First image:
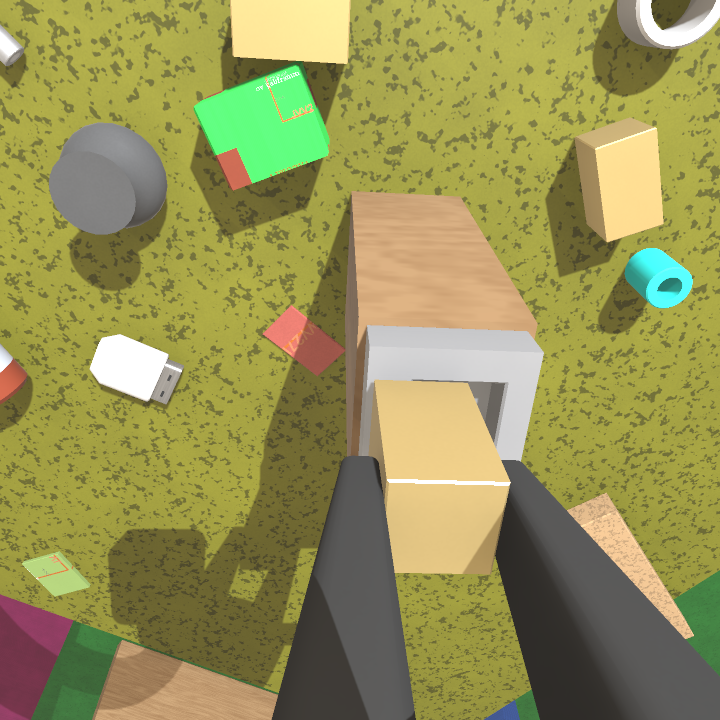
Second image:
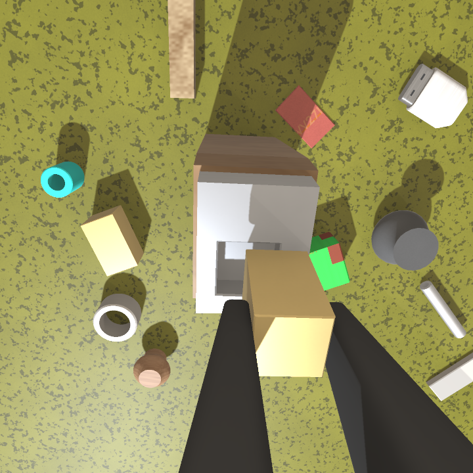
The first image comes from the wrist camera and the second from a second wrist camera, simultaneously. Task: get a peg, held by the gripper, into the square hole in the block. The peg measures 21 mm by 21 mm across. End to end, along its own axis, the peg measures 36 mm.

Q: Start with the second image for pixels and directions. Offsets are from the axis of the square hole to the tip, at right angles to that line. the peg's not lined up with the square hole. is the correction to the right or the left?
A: to the left

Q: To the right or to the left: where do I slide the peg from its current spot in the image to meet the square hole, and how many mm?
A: To the left, 8.7 mm

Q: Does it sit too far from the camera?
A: Yes.
